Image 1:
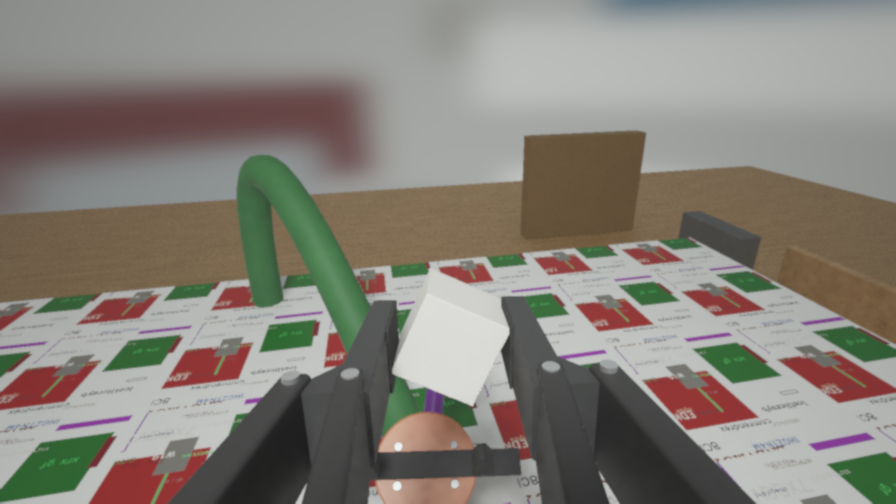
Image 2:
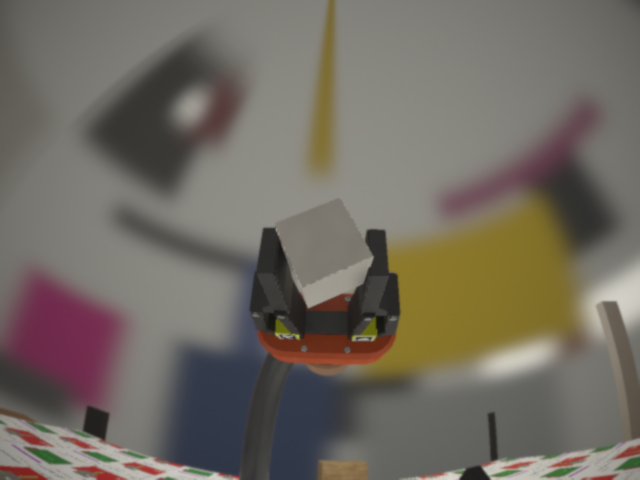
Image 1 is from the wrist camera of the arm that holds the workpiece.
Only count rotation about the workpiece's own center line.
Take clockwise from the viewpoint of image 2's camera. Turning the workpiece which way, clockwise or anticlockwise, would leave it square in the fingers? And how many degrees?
clockwise, 26°
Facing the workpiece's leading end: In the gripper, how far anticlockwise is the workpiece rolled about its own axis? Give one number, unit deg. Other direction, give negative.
26
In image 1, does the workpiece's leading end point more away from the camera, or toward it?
away
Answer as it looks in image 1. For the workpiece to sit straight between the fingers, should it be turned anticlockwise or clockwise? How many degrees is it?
anticlockwise, 26°
